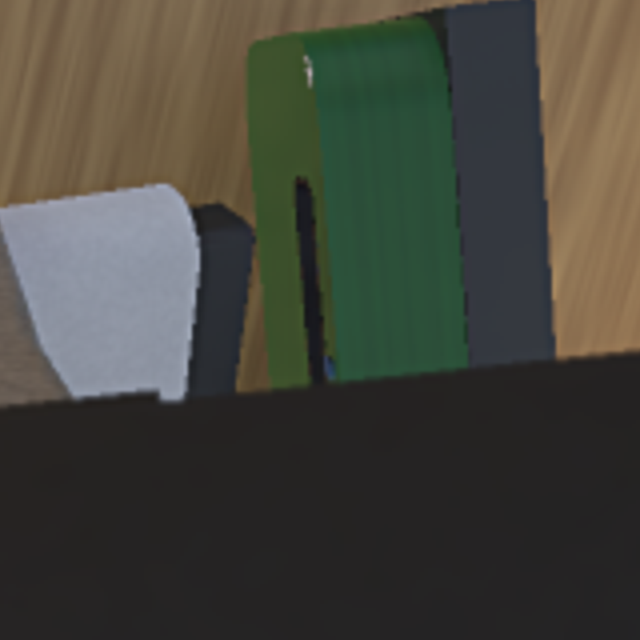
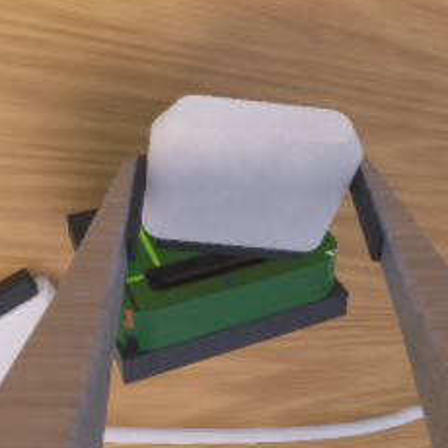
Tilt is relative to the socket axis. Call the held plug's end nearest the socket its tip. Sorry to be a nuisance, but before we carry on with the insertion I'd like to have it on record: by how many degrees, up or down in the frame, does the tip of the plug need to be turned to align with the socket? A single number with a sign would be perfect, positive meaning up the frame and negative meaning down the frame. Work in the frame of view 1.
-4.3°
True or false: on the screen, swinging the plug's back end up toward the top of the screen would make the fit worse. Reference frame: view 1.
False
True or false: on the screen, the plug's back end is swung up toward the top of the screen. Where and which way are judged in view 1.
False
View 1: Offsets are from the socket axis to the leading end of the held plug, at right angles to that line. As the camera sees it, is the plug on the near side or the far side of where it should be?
the near side
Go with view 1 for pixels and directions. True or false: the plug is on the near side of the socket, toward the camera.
True
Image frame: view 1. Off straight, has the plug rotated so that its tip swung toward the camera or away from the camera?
Away from the camera
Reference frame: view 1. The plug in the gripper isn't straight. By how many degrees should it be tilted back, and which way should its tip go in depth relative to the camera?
22.1°, tip toward the camera
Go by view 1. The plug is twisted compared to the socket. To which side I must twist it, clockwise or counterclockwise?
Counterclockwise
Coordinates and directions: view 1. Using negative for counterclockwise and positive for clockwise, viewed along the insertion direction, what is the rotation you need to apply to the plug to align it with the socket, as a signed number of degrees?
-22.0°
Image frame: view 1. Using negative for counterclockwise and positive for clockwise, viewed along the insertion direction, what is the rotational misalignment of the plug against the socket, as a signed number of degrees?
+22.0°
